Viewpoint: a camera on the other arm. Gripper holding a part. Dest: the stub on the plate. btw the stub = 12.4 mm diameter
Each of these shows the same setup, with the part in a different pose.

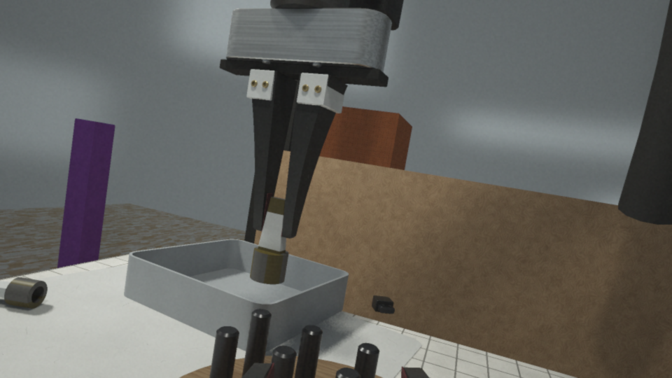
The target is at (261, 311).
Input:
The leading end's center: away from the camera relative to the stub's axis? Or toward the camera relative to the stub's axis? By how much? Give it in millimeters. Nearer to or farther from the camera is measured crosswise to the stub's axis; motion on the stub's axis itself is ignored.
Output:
0 mm

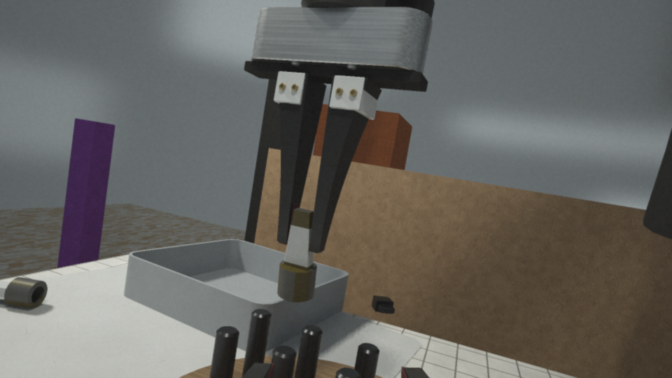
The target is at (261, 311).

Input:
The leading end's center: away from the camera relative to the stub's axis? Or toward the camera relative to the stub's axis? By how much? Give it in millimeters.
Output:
Toward, 17 mm

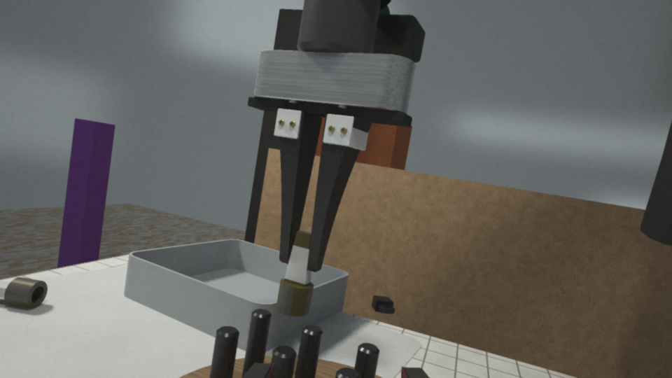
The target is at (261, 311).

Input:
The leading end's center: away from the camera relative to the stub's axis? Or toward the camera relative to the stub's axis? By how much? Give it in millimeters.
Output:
Away, 5 mm

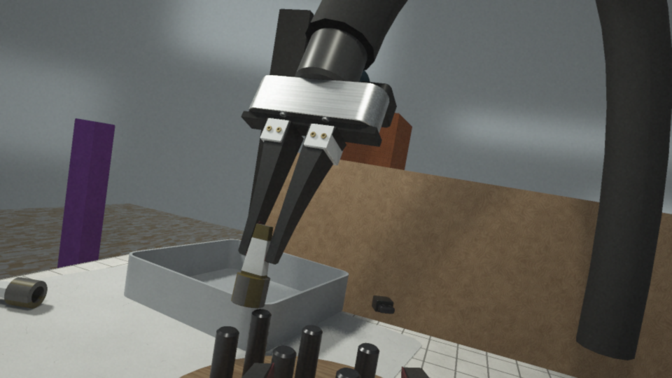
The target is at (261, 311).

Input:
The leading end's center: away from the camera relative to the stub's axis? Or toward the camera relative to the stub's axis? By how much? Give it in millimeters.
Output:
Away, 8 mm

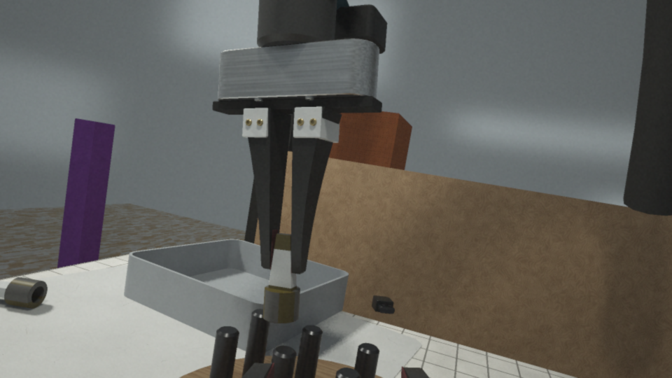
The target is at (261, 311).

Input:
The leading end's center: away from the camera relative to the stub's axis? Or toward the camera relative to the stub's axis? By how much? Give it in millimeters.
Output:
Toward, 9 mm

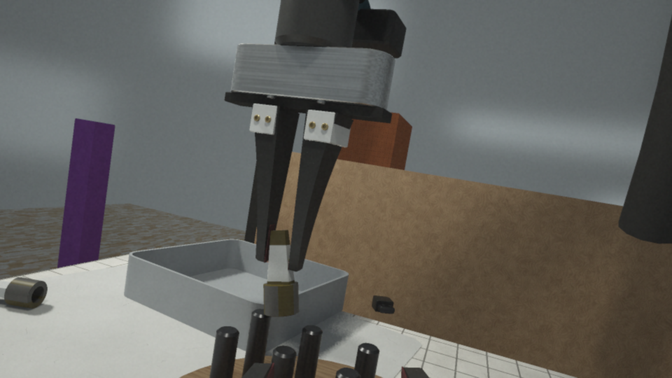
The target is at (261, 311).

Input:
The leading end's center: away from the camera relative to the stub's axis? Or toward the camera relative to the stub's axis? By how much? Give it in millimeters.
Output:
Toward, 4 mm
